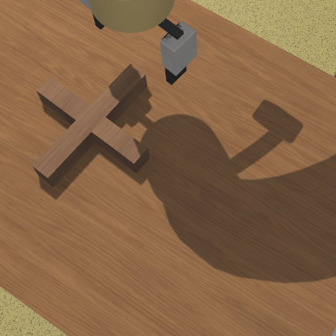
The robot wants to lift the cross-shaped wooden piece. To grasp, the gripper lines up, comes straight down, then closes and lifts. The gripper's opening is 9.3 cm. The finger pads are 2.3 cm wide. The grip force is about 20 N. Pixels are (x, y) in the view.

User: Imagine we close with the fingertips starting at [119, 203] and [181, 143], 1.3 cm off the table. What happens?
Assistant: The fingers miss it, and close on air.
